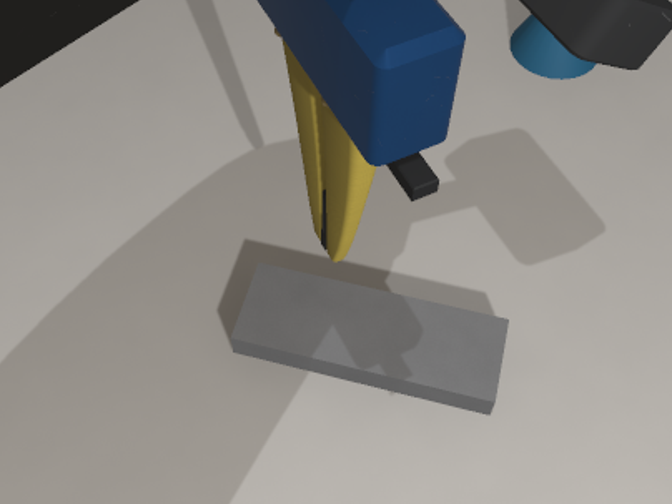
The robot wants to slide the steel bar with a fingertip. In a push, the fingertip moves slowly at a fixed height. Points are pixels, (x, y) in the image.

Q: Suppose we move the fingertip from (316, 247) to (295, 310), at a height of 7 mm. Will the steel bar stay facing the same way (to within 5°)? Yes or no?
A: No
